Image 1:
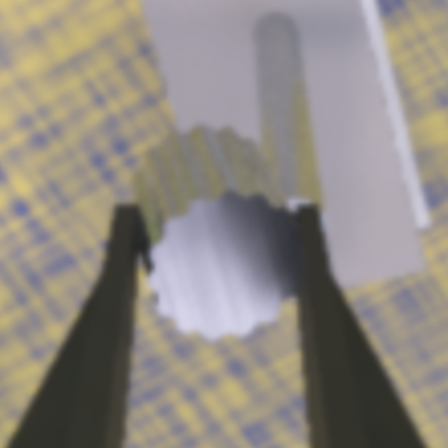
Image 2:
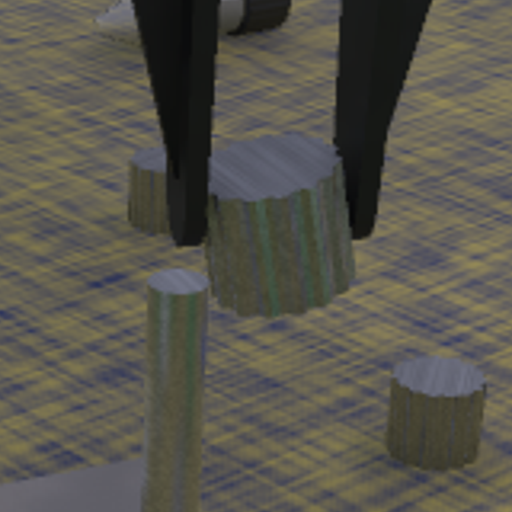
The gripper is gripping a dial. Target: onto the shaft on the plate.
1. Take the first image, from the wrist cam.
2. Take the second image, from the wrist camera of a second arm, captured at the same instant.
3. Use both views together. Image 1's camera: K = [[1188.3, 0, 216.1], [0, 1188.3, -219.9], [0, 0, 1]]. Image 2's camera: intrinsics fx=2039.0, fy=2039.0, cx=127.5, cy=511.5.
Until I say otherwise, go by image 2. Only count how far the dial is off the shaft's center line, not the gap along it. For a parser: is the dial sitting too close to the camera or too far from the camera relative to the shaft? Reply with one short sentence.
It is too close to the camera.
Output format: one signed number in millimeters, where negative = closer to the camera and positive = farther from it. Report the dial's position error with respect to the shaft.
-3.1
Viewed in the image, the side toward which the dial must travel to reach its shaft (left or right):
Left
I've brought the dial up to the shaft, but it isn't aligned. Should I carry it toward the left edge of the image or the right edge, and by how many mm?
The left edge, 11.9 mm
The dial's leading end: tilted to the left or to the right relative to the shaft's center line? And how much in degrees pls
10.8° right
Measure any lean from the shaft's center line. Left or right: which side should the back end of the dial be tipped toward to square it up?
Right
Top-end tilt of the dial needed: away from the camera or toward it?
The top end needs tilting 5.4° away from the camera.
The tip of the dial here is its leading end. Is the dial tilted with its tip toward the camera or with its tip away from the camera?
It's tilted 5.4° with its tip away from the camera.
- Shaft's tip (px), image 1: (296,226)
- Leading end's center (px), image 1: (201,191)
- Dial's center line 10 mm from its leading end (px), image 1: (219,241)
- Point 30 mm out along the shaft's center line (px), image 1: (318,426)
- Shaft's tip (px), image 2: (178,281)
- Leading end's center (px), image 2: (283,281)
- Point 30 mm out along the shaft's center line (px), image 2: (188,23)
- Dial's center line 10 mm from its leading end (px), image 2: (271,202)
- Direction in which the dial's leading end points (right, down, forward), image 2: [0.17, 0.81, 0.56]
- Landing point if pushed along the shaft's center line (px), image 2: (282,296)
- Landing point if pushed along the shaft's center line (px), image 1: (201,182)
